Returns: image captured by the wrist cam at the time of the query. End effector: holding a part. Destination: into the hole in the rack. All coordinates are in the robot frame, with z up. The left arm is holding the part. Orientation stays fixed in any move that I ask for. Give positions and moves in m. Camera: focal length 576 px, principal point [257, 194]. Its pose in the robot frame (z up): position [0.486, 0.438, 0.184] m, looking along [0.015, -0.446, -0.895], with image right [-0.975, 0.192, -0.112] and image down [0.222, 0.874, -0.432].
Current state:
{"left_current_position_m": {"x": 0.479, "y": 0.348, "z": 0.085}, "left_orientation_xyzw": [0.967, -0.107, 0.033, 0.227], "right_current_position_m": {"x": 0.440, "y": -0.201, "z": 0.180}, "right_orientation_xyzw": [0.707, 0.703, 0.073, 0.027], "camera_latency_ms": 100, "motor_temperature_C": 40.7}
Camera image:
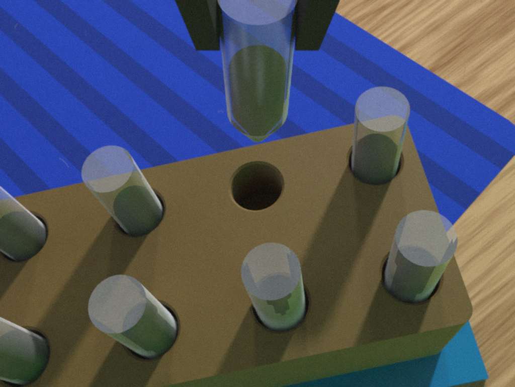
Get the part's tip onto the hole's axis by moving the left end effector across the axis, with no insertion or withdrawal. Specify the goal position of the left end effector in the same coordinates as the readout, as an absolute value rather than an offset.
{"x": 0.483, "y": 0.343, "z": 0.085}
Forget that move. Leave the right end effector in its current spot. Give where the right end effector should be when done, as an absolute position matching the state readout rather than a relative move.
{"x": 0.440, "y": -0.201, "z": 0.180}
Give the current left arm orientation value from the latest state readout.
[0.967, -0.107, 0.033, 0.227]
